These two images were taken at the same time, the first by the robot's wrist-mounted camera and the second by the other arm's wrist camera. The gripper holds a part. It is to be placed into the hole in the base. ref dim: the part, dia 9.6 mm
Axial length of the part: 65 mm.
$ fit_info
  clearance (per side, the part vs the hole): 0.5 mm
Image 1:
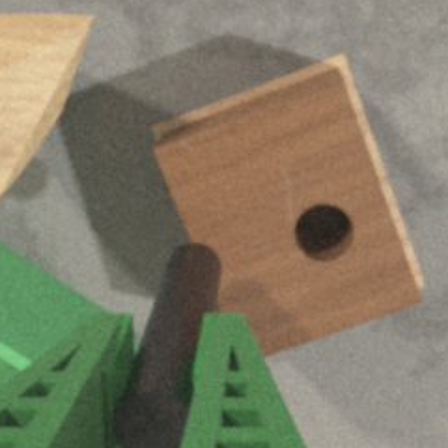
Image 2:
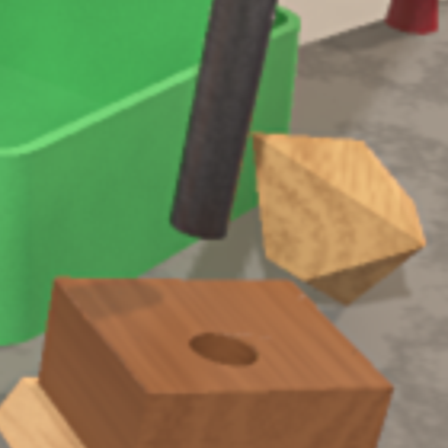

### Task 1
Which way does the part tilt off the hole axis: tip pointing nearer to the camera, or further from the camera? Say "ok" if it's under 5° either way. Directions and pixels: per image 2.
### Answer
ok

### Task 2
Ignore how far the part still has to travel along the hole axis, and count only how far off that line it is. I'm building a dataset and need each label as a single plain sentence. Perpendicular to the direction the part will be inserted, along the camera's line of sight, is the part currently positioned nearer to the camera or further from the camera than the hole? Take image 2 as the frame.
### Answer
It is positioned further from the camera.

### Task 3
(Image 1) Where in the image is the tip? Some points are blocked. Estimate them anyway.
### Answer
[194, 269]

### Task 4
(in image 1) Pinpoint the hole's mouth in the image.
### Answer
[323, 233]

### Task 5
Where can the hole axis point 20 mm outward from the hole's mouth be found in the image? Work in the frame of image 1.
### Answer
[328, 265]

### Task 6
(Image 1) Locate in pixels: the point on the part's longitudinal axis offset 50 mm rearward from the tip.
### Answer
[166, 379]

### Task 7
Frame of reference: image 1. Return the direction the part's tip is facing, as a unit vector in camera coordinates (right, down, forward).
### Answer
[0.00, -0.31, 0.95]

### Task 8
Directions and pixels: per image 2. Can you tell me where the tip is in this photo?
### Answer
[198, 227]

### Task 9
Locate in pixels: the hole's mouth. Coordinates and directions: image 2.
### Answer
[223, 348]

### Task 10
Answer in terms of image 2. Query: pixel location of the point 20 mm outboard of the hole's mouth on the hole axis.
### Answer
[250, 227]

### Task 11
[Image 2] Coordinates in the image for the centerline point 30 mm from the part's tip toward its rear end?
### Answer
[236, 41]

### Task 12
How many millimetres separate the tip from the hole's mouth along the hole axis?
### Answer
9.3 mm

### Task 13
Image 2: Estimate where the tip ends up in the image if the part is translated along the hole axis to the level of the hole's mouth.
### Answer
[187, 279]

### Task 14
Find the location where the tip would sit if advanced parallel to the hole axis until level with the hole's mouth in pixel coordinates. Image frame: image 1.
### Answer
[198, 254]

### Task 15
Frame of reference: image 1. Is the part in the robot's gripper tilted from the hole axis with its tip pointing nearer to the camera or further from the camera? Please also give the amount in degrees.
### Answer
0°
